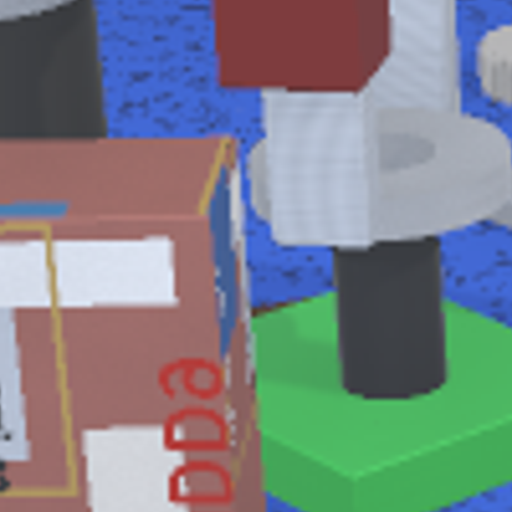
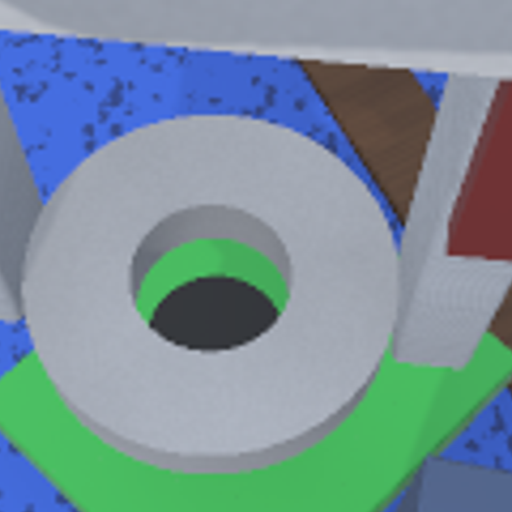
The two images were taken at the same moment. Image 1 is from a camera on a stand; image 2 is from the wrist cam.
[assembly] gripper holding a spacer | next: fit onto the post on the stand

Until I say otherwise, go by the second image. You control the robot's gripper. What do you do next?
It's lined up and straight, so guide it straight on.
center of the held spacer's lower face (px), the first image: (382, 194)
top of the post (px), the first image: (385, 243)
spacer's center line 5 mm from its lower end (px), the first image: (380, 168)
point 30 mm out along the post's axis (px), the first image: (376, 90)
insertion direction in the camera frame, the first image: [0.04, 0.91, 0.42]
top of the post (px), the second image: (215, 337)
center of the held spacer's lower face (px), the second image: (213, 306)
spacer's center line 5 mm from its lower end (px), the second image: (211, 288)
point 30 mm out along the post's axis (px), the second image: (206, 225)
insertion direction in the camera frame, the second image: [0.00, 0.26, 0.97]
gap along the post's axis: 9.8 mm
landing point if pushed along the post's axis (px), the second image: (215, 337)
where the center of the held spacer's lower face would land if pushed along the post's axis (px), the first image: (385, 243)
